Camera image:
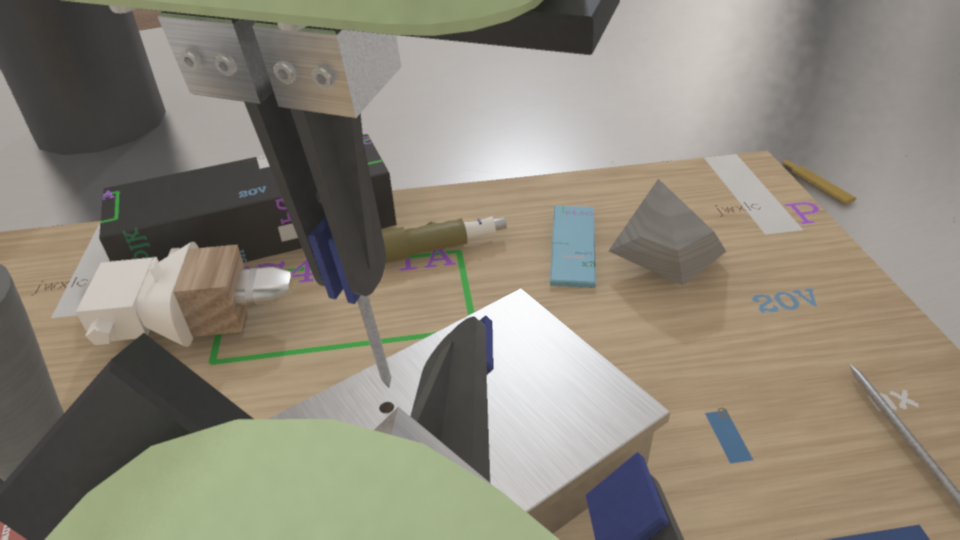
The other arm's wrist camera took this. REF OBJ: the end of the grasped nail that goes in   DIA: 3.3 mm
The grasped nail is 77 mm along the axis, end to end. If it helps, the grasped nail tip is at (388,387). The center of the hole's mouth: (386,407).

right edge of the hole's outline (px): (394,405)
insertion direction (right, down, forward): [0.04, 0.78, 0.63]
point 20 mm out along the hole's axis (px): (378,363)
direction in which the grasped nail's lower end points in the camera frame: [0.08, 0.71, 0.70]
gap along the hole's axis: 6 mm
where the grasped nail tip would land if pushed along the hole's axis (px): (391,400)
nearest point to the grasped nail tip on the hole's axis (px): (384,394)

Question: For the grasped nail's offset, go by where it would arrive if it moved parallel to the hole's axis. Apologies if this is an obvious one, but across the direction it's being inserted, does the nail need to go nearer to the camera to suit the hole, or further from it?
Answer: nearer

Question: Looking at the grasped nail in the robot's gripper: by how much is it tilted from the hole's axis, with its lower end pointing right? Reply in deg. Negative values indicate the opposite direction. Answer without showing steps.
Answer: +4

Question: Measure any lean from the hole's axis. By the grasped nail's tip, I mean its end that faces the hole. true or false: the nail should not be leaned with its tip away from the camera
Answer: true

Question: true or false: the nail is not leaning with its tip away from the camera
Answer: false
